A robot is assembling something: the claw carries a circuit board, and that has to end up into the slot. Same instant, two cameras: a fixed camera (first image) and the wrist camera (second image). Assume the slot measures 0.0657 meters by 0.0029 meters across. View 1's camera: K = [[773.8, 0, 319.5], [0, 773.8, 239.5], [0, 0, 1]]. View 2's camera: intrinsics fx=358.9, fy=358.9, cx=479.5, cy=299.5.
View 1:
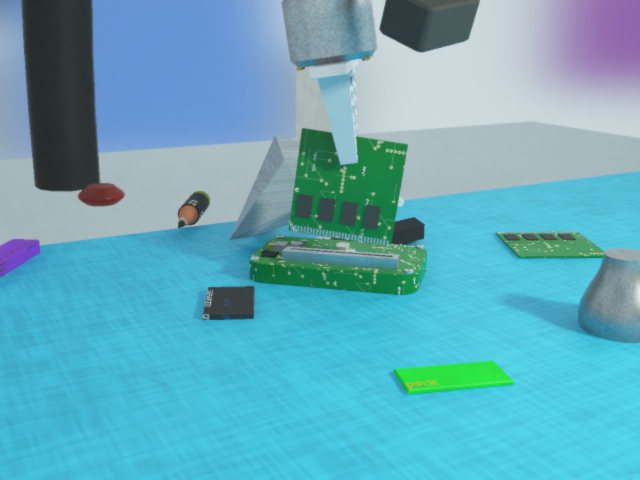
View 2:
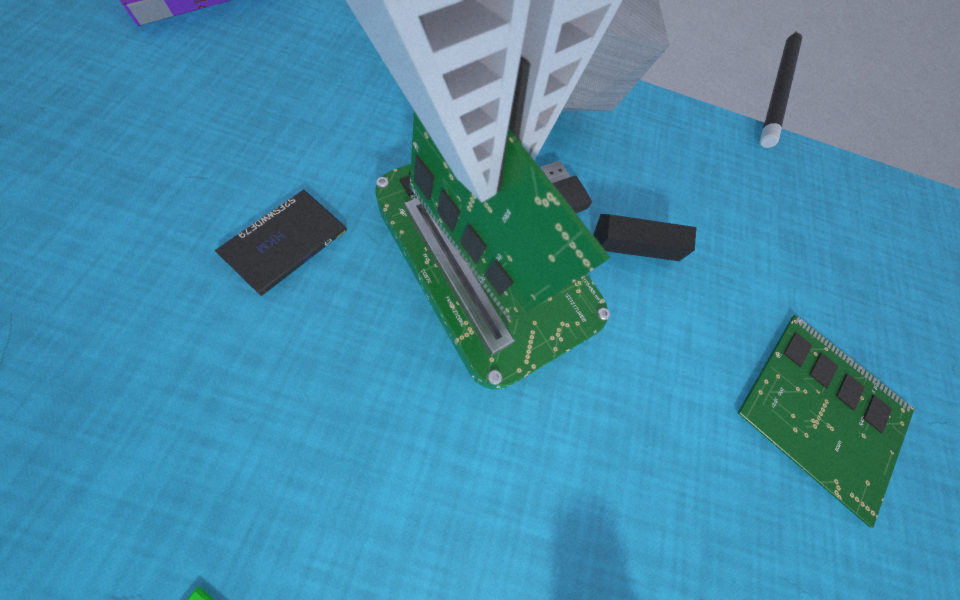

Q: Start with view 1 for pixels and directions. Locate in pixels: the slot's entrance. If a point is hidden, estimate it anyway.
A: (340, 252)
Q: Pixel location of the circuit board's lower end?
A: (339, 238)
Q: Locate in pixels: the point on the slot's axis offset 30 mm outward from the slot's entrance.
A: (341, 205)
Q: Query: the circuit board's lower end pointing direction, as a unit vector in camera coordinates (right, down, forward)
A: [-0.14, 0.95, 0.28]
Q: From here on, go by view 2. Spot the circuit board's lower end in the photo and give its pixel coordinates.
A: (460, 253)
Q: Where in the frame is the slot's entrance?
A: (456, 267)
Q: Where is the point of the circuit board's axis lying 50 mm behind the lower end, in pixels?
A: (494, 176)
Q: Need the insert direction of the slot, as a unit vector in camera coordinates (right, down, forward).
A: [-0.13, 0.36, 0.93]
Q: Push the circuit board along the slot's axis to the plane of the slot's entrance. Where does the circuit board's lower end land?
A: (458, 263)
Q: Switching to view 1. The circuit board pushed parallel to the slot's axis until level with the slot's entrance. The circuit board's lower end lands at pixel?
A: (339, 251)
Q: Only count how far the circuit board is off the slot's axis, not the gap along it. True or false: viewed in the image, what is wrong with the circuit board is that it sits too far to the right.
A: False
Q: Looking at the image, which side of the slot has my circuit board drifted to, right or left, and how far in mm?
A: Left, 0.8 mm
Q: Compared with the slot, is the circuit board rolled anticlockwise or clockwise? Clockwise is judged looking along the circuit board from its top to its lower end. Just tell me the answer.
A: anticlockwise
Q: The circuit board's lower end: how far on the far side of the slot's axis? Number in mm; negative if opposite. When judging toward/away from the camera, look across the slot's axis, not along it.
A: 1.9
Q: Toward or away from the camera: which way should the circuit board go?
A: Toward the camera
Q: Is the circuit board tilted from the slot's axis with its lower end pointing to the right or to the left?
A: left
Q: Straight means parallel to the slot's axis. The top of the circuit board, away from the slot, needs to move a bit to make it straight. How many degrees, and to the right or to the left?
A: 8° to the left
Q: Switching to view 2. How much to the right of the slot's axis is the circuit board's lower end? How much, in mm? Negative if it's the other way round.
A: 0.6
